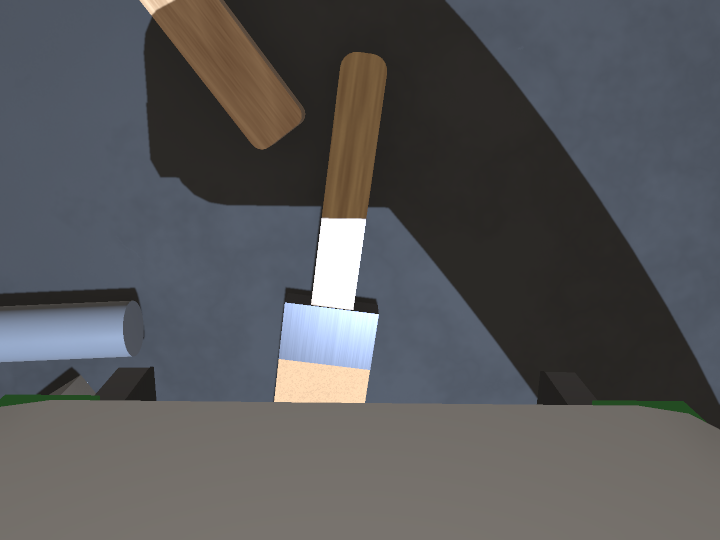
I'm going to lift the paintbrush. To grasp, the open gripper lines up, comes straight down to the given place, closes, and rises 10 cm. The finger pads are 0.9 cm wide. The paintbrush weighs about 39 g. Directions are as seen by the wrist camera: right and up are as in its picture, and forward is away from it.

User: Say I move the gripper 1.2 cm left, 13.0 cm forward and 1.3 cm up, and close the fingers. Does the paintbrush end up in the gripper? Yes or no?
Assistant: Yes

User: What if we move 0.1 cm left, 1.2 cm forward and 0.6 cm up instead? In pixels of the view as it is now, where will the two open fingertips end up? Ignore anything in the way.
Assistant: (168, 350) and (518, 354)

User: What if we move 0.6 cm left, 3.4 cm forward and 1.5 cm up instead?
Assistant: (175, 306) and (480, 310)
